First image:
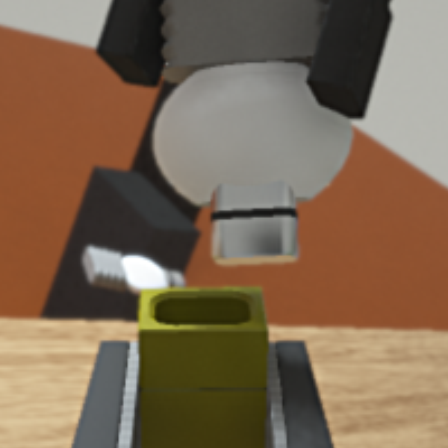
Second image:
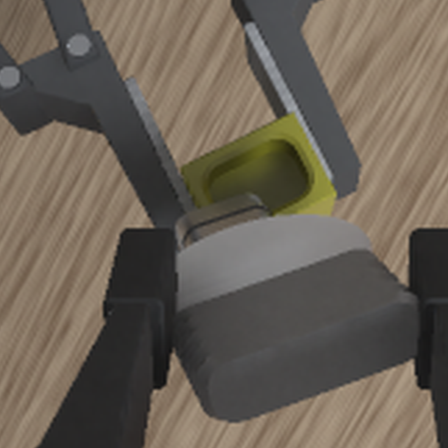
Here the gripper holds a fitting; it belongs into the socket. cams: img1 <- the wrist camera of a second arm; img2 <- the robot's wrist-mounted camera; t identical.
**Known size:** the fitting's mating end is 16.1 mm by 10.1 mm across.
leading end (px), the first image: (255, 260)
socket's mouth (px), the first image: (202, 307)
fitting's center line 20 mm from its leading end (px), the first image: (252, 156)
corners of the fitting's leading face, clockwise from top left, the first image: (212, 258), (295, 255), (297, 262), (218, 265)
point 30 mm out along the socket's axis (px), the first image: (202, 151)
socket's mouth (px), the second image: (258, 180)
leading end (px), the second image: (221, 227)
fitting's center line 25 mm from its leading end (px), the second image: (258, 279)
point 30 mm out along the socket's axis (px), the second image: (258, 141)
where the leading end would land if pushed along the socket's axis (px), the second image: (222, 234)
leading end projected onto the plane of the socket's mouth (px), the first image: (255, 292)

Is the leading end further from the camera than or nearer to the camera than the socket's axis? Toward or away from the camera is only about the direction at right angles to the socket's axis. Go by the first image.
further

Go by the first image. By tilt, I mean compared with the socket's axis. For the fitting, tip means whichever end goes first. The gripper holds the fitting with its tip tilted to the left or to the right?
The tip is tilted to the right.

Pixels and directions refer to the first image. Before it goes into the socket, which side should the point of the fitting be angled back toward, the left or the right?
It should be angled back toward the left.

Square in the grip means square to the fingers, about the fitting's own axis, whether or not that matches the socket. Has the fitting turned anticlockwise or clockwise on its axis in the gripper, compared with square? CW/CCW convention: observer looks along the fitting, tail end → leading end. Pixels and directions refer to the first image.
anticlockwise

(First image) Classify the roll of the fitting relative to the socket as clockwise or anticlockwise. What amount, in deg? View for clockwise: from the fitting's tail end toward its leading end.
8 degrees clockwise

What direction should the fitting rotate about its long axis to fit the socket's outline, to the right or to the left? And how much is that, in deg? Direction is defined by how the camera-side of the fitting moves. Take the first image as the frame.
8 degrees right

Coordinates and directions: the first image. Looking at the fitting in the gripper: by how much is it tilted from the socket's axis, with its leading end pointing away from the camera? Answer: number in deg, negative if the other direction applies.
-33

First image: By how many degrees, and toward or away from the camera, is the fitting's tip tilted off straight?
33 degrees, toward the camera.

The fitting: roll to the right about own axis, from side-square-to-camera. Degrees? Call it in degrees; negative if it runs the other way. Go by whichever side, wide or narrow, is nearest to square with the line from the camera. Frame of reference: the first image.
-4

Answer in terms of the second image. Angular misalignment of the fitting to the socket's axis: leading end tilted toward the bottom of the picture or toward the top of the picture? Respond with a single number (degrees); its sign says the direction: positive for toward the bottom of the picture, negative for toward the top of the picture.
-29

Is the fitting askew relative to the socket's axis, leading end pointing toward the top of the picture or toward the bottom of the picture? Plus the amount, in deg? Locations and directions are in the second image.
29 degrees up

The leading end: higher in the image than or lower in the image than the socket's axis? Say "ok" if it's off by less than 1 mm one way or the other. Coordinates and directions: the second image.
lower

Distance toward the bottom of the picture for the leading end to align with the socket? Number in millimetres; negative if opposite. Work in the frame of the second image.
-9.8
